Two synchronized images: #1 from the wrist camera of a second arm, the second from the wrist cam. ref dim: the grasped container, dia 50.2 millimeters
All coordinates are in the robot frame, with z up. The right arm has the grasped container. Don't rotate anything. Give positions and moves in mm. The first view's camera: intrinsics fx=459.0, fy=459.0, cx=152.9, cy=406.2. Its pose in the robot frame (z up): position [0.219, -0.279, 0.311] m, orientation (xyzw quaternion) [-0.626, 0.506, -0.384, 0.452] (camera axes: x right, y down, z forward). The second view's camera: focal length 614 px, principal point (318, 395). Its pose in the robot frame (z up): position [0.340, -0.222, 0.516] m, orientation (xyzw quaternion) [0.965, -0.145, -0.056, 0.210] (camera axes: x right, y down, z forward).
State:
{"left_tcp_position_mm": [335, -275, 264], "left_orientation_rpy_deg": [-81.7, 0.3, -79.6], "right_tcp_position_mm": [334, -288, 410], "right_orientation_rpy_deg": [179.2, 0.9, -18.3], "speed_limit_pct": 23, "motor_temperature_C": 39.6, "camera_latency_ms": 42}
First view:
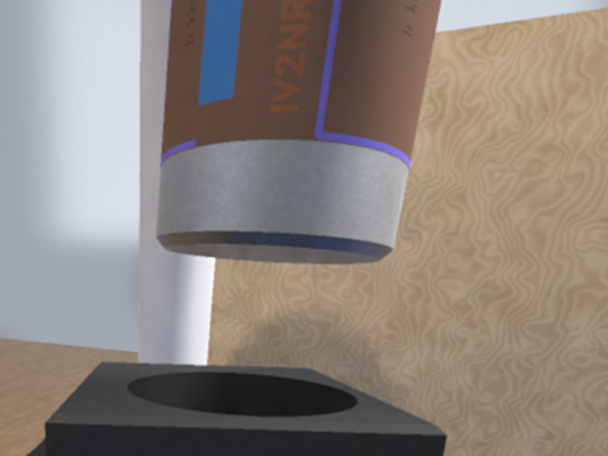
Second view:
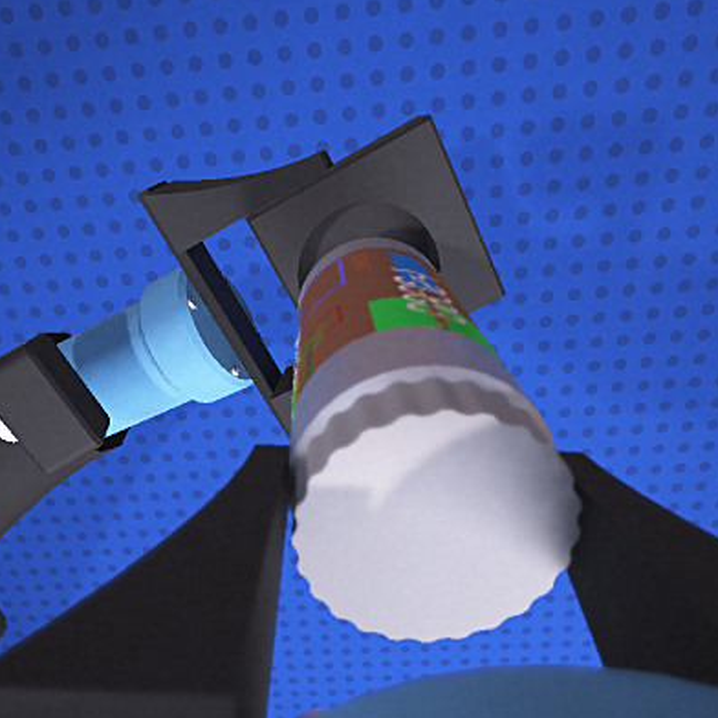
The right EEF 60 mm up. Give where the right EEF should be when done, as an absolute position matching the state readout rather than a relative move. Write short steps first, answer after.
Now at [334, -288, 410]
Move by [0, 0, 60]
x: 334 + 0 = 334
y: -288 + 0 = -288
z: 410 + 60 = 470
Final answer: [334, -288, 470]
